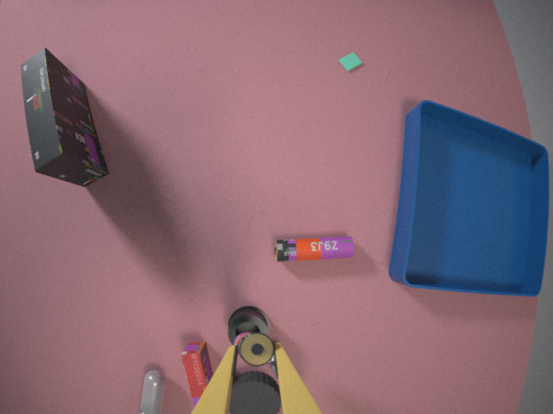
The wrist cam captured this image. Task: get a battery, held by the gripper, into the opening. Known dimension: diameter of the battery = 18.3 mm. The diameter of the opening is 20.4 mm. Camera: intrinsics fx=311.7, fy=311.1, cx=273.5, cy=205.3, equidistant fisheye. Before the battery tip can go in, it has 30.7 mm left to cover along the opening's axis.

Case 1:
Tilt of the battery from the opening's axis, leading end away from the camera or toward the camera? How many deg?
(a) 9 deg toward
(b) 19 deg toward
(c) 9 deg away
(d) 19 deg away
d
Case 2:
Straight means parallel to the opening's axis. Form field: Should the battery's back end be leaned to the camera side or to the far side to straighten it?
The back end should be leaned 19° to the far side.
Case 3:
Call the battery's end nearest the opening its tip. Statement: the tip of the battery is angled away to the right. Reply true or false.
false
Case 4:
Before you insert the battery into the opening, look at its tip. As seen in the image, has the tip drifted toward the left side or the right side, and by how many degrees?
The left side, 5 degrees
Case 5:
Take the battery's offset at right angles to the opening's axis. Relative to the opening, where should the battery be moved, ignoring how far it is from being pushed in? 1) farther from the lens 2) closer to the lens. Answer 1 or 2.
1
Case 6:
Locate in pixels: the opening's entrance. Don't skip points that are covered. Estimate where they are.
(247, 333)
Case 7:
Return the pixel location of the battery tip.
(246, 344)
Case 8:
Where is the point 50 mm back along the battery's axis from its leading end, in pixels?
(253, 348)
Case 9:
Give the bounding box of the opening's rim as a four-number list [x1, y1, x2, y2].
[235, 322, 260, 345]
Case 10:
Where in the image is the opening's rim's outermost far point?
(246, 345)
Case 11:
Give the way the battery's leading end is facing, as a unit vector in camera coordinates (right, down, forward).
[-0.17, 0.40, 0.90]
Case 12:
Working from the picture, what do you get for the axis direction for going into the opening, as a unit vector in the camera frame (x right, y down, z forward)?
[-0.04, 0.10, 0.99]
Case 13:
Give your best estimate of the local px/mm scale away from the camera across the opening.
1.1
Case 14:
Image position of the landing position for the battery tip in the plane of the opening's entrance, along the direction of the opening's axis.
(247, 332)
